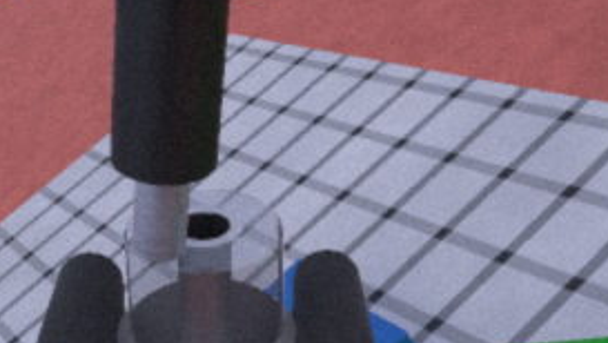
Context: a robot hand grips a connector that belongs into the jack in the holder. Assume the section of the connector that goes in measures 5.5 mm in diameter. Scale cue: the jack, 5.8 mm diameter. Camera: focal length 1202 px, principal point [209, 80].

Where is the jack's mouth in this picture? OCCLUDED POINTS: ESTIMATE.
[203, 226]
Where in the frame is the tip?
[158, 252]
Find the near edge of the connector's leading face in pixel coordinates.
[158, 263]
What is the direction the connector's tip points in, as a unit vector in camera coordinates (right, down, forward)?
[-0.06, 0.90, 0.43]
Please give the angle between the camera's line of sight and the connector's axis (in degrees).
56°
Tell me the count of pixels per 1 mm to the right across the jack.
9.4
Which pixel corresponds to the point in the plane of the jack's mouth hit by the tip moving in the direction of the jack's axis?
[158, 255]
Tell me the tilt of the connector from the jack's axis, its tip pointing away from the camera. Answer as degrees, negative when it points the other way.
+2
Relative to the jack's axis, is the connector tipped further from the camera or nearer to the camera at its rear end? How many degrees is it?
Nearer, 2°
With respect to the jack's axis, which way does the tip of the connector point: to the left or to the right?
Left
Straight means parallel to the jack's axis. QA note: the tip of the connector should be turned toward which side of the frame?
Right
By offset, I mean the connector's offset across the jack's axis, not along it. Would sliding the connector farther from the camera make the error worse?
No
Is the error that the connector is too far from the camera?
No
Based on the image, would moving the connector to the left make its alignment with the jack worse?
Yes
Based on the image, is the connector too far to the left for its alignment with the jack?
Yes
